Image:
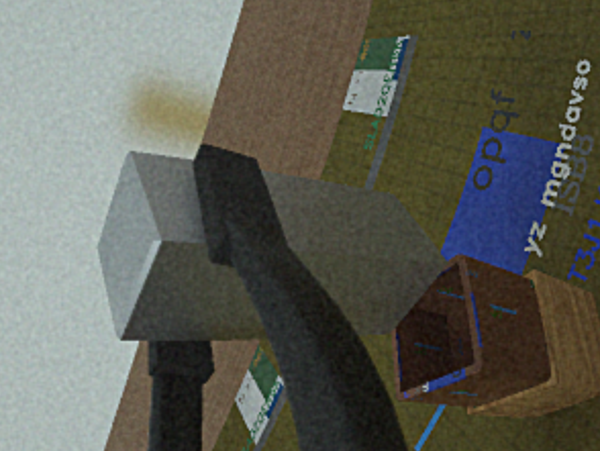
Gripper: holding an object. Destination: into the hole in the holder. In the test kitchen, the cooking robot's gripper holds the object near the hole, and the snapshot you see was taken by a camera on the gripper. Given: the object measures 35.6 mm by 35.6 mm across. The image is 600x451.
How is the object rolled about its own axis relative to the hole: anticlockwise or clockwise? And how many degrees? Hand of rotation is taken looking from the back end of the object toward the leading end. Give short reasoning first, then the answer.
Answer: Across its leading end, its midline runs from (371, 295) to (420, 229)
Matched to the hole, that would run from (366, 282) to (427, 242)
So it's rolled about 20° anticlockwise
So: anticlockwise, 20°

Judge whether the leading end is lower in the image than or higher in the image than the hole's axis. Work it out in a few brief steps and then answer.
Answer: Leading end at (395, 263), hole at (430, 330)
Gap along the axis ≈ 25.4 mm
Pushed straight in, it lands at (442, 277)
Its miss has a component of 53.7 px toward the top of the picture
Scale that way ≈ 2.61 px/mm
Offset = 53.7 / 2.61 = 20.6 mm
So: higher

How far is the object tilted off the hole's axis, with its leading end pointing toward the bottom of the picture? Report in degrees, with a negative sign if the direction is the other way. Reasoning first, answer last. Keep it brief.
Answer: Leading end at (395, 263)
50 mm back along its center line: (287, 256)
If it were straight, that would be at (277, 230)
The difference has a component of 23.7 px toward the bottom of the picture
At about 3.22 px/mm, that's 23.7 / 3.22 = 7.4 mm
Its back end leans asin(7.4 / 50) = 9° that way, so its leading end points toward the top of the picture
So: -9

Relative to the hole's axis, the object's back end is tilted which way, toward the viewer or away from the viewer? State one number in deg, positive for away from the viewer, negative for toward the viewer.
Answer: -10

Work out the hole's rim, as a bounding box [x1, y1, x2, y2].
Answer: [392, 261, 474, 393]

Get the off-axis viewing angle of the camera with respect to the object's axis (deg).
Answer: 41°

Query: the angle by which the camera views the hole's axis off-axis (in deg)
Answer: 45°

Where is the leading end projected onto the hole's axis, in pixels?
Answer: (382, 319)
